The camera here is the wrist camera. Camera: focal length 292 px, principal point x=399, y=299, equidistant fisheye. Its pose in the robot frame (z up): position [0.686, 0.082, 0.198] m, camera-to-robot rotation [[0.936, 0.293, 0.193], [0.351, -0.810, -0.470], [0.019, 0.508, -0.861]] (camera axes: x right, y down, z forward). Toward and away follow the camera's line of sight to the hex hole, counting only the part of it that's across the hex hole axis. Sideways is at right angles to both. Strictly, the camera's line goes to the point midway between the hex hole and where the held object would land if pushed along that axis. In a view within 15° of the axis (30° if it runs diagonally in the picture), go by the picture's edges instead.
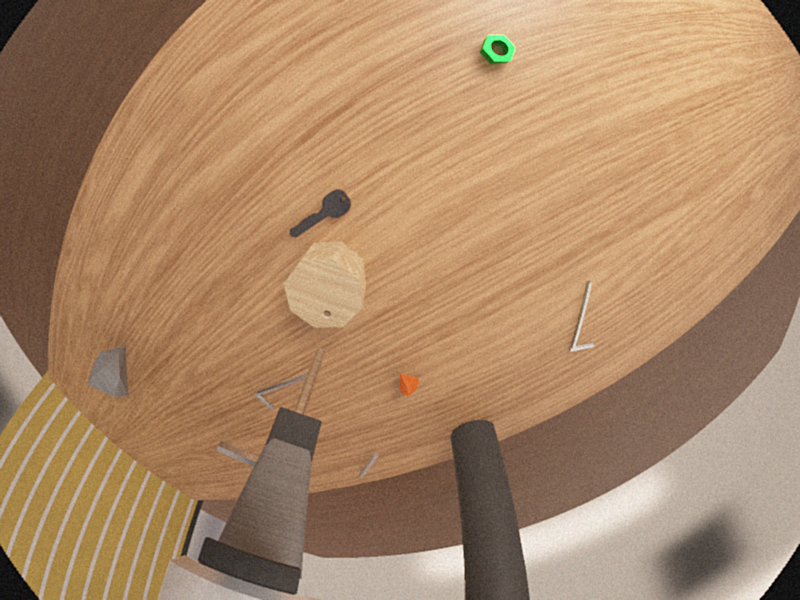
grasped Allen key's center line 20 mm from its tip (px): x=312, y=374
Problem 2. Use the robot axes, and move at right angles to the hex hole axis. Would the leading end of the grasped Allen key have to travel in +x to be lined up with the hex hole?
no
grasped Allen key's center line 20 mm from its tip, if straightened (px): x=314, y=375
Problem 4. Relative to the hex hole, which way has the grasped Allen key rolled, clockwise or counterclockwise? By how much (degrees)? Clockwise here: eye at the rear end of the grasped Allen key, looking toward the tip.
Unclear from this view: probably between 24° clockwise and 13° counterclockwise. A closer look or another angle would help.
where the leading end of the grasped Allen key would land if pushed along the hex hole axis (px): x=331, y=315
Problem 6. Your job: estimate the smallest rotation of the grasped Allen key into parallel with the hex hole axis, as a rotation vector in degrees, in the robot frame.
[0, 3, 0]
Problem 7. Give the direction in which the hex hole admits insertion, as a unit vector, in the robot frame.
[0.00, 0.00, -1.00]
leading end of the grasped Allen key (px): x=321, y=351
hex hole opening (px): x=326, y=314
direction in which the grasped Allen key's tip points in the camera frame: [0.03, -0.50, 0.87]
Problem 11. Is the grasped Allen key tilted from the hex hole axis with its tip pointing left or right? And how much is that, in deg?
3° right
